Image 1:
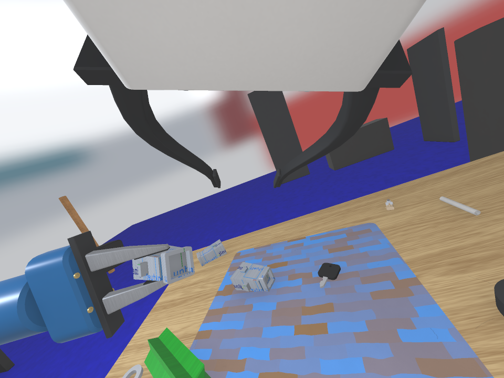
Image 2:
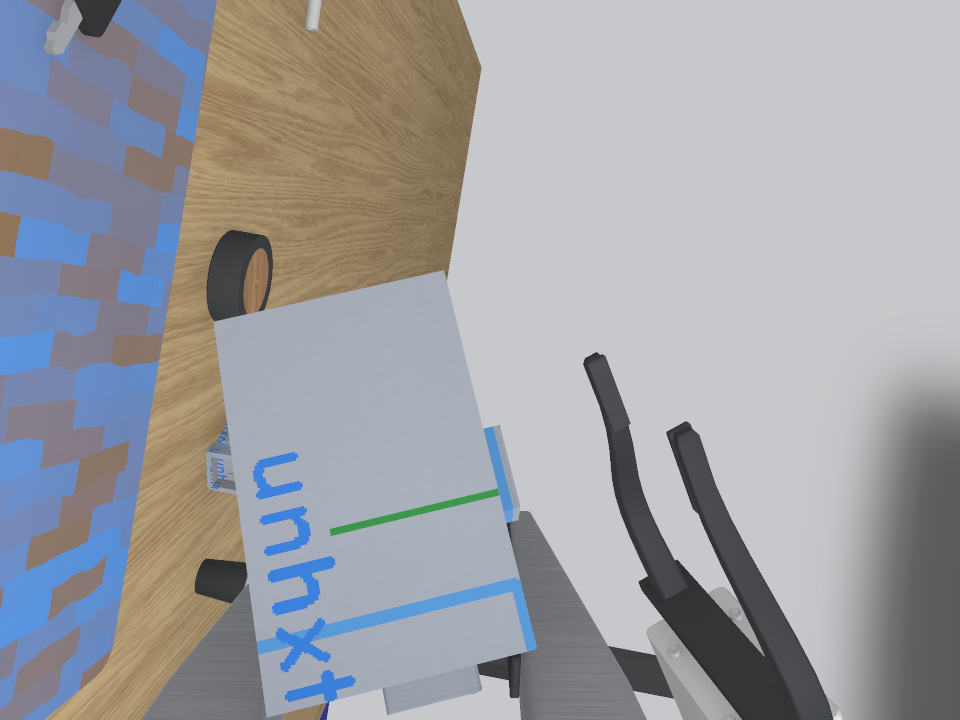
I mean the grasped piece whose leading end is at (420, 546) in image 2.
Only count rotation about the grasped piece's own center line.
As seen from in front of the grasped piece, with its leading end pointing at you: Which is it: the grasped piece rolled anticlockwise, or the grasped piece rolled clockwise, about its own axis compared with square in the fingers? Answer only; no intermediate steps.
Clockwise
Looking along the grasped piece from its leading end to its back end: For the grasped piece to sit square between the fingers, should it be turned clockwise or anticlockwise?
Anticlockwise
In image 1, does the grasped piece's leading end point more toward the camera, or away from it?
Toward
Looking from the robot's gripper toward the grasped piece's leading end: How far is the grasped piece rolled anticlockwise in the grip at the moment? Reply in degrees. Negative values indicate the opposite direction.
13.9
